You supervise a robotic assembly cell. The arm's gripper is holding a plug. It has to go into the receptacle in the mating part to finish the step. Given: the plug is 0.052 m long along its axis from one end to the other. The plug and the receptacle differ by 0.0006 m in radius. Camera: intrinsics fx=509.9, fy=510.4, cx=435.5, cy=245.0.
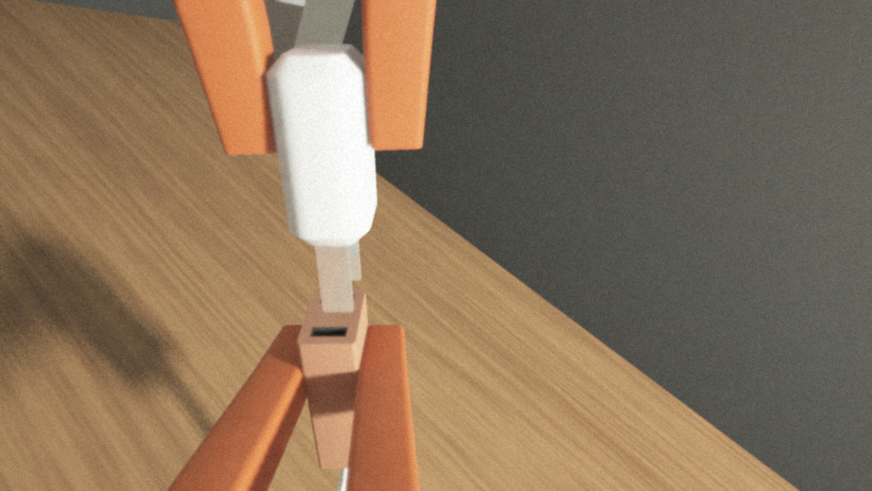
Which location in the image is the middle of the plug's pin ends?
(343, 294)

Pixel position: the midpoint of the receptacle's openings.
(333, 314)

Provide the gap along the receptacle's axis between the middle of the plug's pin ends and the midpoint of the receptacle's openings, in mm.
9

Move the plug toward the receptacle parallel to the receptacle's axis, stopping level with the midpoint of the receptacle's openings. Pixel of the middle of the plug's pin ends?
(346, 326)

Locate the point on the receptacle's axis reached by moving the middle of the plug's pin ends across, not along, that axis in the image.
(329, 283)

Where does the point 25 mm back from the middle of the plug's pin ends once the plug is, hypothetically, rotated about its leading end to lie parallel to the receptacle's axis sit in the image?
(331, 192)

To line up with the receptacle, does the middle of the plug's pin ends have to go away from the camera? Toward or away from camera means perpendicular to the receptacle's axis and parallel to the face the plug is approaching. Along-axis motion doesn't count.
yes

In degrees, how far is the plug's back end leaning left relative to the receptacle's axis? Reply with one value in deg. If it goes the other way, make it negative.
-1

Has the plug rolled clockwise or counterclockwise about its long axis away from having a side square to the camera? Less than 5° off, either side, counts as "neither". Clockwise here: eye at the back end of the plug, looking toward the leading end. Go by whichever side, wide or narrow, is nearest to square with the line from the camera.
clockwise

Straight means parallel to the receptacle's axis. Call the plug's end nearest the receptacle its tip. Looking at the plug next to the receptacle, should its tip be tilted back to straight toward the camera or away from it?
Its tip should be tilted back away from the camera.

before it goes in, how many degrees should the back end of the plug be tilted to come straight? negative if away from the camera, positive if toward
+3°

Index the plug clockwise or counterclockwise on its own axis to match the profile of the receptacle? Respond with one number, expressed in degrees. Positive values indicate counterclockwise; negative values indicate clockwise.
0

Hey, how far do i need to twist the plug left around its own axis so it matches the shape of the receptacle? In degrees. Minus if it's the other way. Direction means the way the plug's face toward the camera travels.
0

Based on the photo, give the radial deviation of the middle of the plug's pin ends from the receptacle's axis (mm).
6
